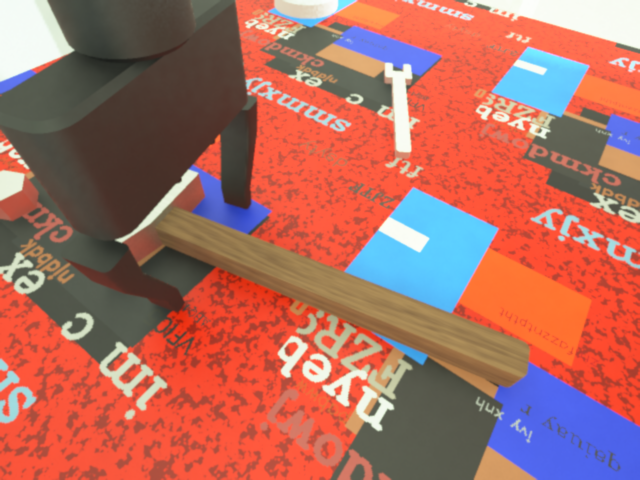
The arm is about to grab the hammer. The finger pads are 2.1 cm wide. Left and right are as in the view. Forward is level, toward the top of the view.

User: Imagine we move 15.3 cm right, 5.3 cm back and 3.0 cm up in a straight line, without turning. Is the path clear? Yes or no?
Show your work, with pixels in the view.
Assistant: Path of the gripper's tip: (206, 247) to (442, 293)
Height above the table: 0.3 cm to 3.2 cm
Nothing is in the way.
Answer: Yes
